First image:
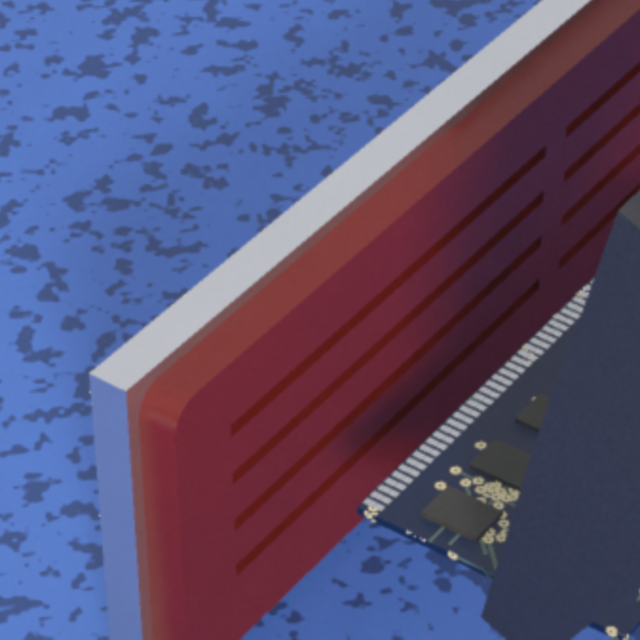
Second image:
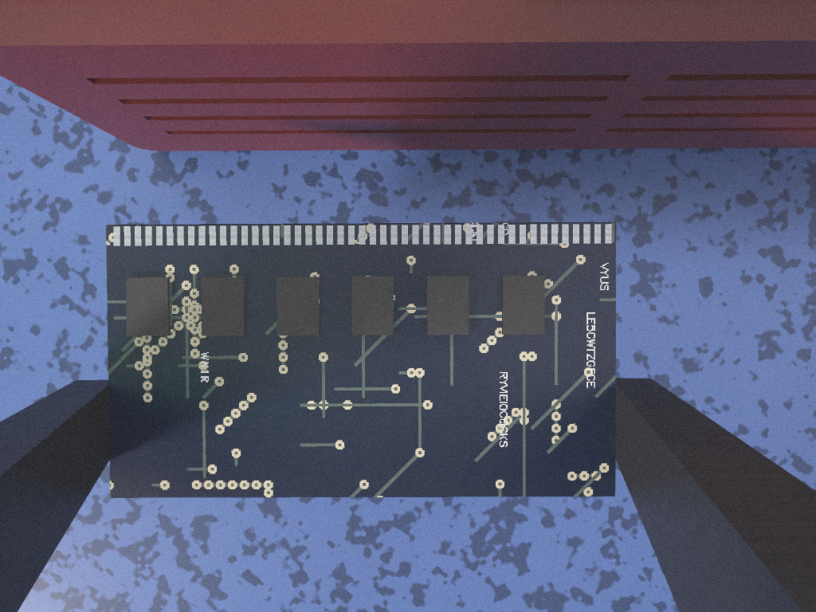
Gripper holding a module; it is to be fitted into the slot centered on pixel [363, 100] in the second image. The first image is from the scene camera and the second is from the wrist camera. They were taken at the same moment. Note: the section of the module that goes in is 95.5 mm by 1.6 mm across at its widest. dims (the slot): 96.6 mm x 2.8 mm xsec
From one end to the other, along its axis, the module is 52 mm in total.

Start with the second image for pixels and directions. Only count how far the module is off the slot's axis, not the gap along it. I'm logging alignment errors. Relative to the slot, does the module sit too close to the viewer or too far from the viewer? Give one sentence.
It sits too close to the viewer.
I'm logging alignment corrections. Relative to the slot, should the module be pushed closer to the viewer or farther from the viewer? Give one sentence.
It should be pushed farther from the viewer.
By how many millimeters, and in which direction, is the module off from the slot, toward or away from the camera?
6 mm toward the camera
